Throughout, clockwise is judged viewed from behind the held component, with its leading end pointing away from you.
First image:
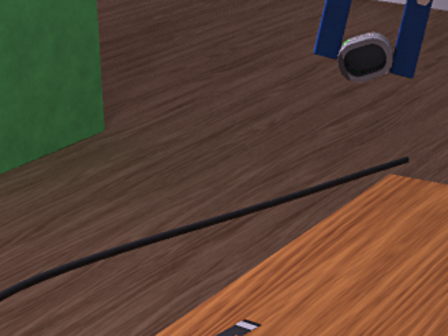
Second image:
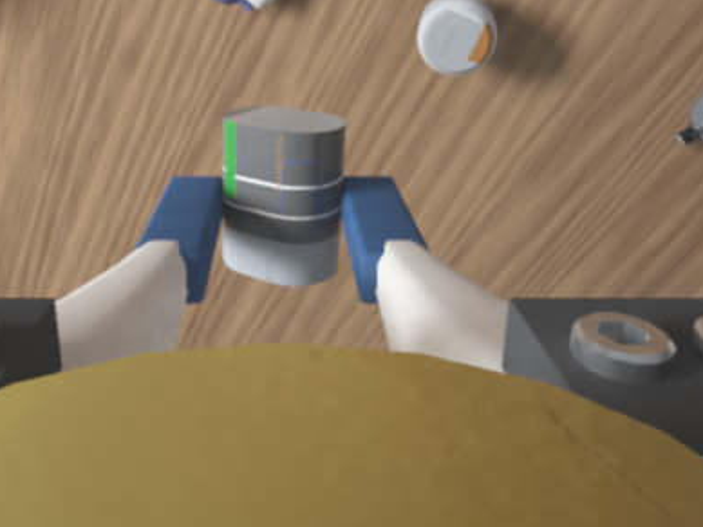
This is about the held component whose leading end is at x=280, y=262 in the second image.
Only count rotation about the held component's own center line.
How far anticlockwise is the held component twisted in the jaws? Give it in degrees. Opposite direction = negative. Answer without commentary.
-31

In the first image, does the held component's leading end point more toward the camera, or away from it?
Toward

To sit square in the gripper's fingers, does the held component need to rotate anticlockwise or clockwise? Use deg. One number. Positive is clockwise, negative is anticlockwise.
-31

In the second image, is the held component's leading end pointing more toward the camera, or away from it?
Away
